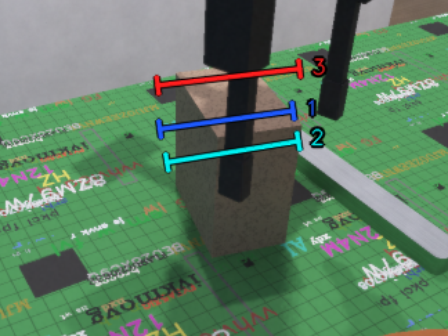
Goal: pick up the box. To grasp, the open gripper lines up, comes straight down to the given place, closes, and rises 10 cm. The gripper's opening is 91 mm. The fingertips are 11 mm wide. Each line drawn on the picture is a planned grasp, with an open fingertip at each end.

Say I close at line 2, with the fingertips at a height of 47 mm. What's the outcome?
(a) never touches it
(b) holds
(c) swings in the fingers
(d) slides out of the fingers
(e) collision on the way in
b
